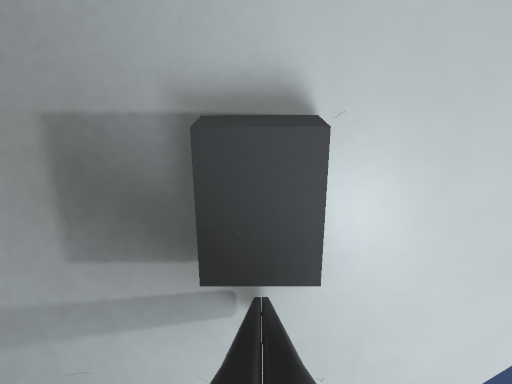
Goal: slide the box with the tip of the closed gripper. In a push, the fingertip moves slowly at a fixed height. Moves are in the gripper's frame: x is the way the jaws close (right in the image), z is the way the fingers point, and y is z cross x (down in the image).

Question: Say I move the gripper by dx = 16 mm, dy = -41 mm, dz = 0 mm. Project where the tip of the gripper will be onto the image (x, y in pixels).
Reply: (297, 227)

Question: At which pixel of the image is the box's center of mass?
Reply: (259, 199)

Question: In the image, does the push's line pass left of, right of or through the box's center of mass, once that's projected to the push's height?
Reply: Right of it

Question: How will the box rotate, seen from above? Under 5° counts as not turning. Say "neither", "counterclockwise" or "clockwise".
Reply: counterclockwise

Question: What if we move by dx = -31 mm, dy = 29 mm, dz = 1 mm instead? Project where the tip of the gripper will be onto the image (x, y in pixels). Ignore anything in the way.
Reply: (199, 358)
